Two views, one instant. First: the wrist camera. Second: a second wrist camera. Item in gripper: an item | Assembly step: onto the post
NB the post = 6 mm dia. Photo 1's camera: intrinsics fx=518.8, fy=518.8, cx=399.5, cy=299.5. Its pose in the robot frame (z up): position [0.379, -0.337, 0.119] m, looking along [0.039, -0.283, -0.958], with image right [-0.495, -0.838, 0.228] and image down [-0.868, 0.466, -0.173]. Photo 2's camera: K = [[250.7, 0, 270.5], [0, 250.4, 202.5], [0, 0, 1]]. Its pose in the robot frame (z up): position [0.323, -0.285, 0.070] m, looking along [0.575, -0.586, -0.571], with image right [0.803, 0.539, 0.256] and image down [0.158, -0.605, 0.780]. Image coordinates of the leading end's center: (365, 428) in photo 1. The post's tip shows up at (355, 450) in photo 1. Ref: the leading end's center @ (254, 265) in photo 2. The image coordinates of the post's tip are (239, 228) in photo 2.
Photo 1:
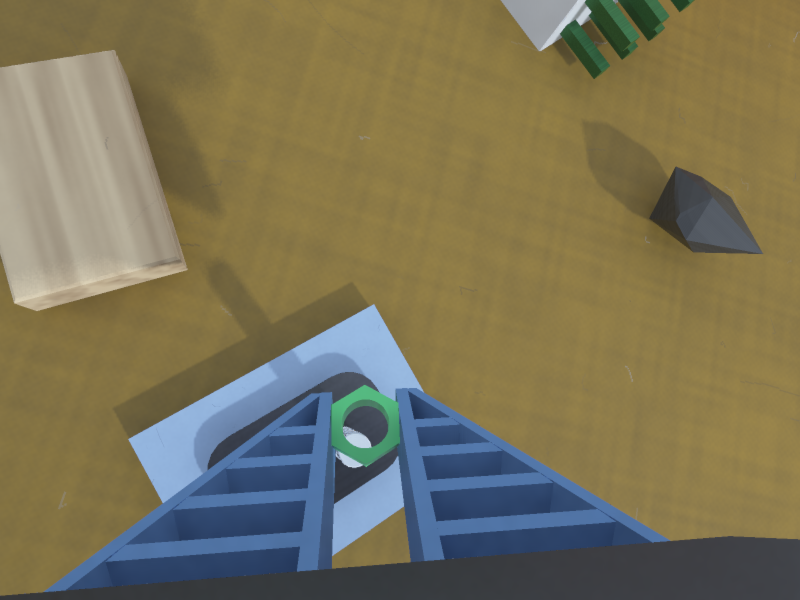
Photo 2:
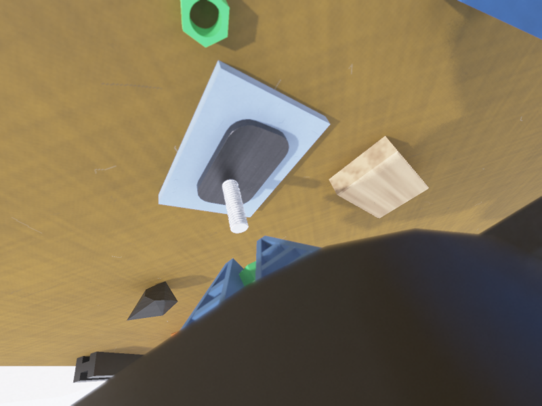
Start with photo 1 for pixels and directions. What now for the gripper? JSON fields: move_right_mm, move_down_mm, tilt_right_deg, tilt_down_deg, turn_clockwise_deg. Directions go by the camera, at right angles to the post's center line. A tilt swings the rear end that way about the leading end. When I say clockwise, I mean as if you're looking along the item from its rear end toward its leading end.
{"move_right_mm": 0.2, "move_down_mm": 4.4, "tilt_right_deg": 10, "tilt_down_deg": 12, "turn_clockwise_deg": 0}
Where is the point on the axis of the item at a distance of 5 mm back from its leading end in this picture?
(365, 423)
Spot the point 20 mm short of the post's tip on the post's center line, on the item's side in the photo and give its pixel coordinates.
(376, 465)
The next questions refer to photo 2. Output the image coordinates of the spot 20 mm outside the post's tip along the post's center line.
(252, 288)
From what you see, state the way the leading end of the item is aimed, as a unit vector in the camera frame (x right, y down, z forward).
[-0.48, -0.77, 0.42]
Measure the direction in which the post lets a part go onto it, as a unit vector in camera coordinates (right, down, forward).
[-0.26, -0.78, 0.57]
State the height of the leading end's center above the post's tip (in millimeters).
12.1 mm
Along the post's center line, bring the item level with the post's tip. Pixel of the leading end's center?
(246, 232)
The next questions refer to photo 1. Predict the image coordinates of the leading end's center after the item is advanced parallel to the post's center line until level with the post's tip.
(354, 424)
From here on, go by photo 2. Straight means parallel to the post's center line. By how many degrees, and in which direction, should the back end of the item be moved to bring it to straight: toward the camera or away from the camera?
7°, toward the camera
